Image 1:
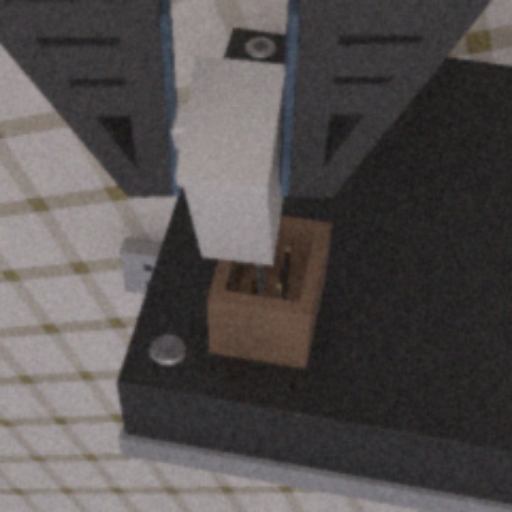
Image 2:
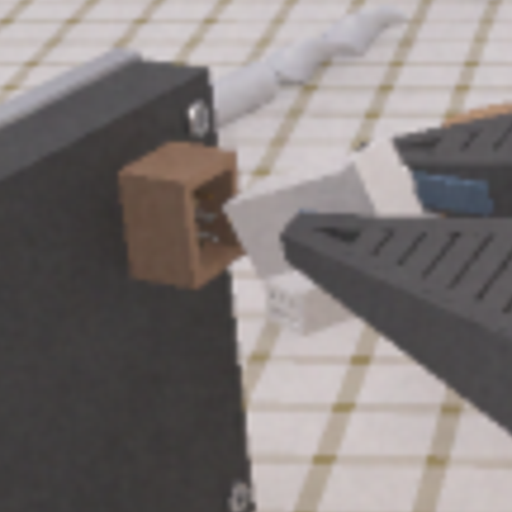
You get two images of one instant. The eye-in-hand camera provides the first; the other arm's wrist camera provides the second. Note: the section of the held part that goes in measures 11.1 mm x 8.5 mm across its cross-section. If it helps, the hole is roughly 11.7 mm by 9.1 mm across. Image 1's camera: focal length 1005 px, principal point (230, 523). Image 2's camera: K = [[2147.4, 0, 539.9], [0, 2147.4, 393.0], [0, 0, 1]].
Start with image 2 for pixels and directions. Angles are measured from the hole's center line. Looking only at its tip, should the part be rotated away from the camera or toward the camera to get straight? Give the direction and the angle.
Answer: Toward the camera, 11°
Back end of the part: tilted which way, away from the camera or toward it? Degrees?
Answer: Toward the camera, 11°
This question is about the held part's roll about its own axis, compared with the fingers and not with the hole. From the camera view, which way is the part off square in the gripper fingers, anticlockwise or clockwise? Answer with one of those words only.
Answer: clockwise
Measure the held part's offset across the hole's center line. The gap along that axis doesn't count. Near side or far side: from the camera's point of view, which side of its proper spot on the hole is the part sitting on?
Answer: Far side
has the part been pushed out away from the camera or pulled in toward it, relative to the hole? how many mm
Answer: pushed out away from the camera, 4.6 mm
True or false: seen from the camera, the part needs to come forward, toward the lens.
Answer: True
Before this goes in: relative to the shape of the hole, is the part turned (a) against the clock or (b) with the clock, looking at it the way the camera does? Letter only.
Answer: a
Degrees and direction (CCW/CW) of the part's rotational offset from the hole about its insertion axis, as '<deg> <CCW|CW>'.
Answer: 3 CCW
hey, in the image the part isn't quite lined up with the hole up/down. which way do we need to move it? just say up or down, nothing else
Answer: up
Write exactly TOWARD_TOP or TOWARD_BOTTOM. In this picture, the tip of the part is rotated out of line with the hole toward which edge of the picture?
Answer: TOWARD_BOTTOM
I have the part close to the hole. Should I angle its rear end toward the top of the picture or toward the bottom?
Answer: Bottom
